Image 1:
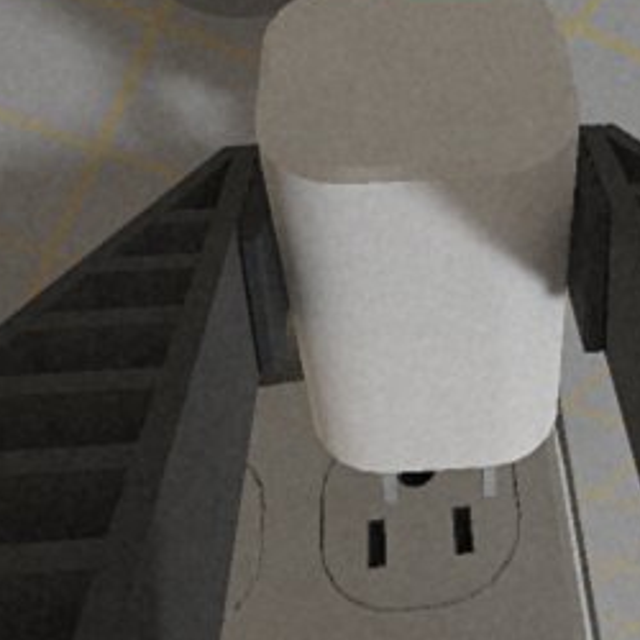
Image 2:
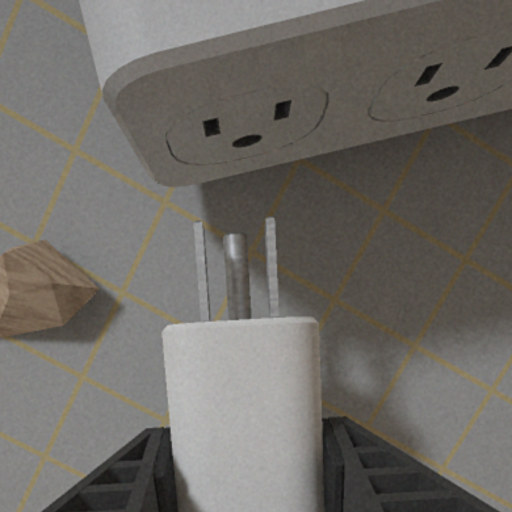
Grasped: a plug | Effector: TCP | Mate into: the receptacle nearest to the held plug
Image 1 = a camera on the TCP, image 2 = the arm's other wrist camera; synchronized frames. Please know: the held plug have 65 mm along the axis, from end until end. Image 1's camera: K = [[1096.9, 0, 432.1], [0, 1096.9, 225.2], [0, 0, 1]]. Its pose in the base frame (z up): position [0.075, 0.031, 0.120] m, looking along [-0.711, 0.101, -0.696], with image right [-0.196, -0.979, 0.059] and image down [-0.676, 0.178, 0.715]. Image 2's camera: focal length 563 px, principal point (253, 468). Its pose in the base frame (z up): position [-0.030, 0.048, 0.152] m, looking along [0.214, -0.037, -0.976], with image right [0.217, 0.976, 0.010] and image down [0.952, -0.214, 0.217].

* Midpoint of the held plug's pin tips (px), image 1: (437, 446)
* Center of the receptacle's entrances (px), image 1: (417, 505)
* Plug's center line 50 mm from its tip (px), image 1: (421, 180)
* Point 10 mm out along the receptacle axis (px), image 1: (403, 469)
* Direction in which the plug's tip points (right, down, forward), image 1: [0.04, 0.69, 0.72]
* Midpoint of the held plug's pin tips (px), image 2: (234, 227)
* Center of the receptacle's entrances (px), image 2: (246, 129)
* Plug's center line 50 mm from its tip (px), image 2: (249, 483)
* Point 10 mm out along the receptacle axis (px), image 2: (258, 187)
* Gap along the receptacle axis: 16.2 mm
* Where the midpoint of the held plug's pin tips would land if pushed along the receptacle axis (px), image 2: (214, 135)
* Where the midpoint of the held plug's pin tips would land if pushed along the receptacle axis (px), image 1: (458, 505)
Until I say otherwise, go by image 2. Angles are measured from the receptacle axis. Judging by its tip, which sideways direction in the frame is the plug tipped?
Right
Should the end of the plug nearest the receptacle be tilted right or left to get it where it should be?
left
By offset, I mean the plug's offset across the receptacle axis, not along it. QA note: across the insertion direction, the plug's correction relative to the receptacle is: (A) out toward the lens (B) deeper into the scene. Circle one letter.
B
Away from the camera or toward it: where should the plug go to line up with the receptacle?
Away from it
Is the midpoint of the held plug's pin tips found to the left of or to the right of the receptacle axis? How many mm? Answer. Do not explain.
Left, 6.0 mm
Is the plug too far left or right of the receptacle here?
left
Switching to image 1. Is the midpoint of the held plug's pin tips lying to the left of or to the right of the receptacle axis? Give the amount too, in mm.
Right, 5.5 mm
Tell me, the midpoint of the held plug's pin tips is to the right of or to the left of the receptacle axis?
Right
